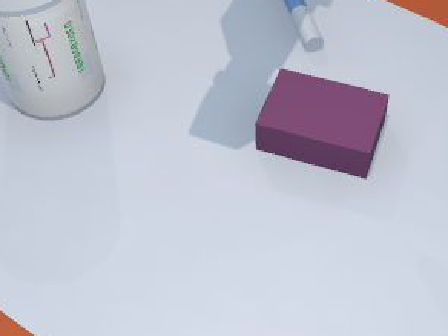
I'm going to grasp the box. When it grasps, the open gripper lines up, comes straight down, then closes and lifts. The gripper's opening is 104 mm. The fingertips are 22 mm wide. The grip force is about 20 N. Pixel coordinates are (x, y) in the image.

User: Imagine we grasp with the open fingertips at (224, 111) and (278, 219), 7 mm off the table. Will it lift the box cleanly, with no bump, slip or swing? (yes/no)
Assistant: no
